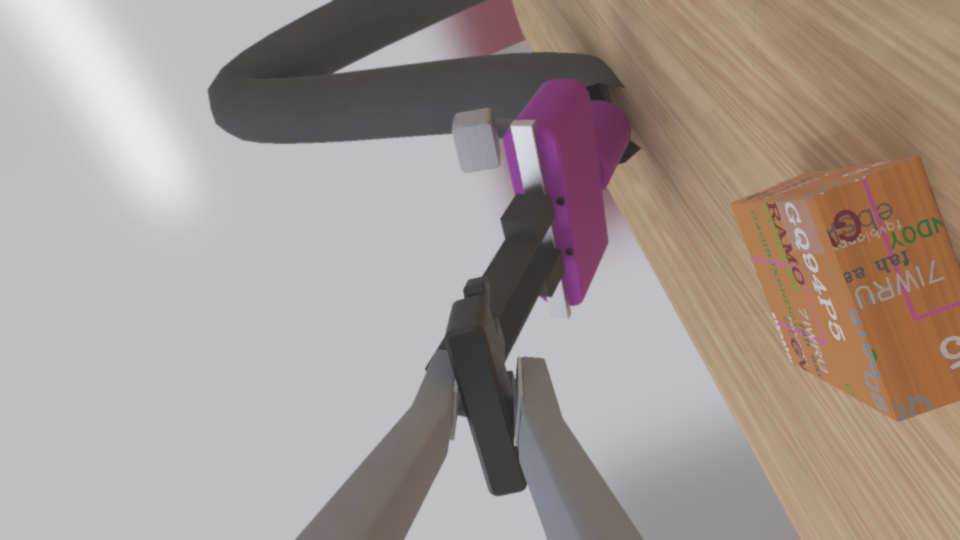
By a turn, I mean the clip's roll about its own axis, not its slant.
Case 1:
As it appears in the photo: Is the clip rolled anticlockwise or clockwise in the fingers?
anticlockwise

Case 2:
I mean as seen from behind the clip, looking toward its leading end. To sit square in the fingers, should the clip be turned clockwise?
yes
